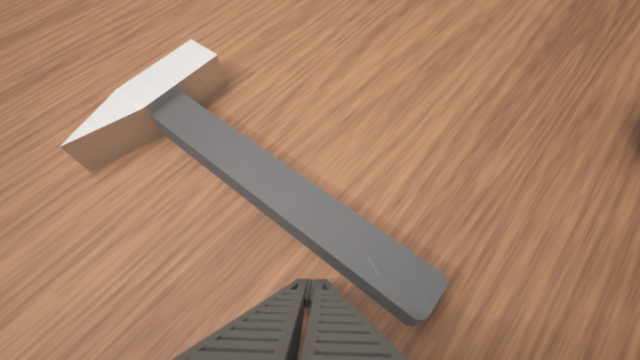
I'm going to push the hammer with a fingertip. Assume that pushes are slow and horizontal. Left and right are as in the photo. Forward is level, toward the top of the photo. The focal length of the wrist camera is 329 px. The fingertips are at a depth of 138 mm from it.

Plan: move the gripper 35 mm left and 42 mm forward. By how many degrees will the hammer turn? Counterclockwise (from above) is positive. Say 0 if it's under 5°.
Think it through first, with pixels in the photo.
The push goes from (312, 283) to (242, 196).
In the photo, it goes mostly up.
The center of mass is at (172, 106). Projected to the push's height, it's at (177, 114).
The push's line passes through the center of mass.
Pushing up, through the center of mass, slides it with almost no turn.
Answer: 0
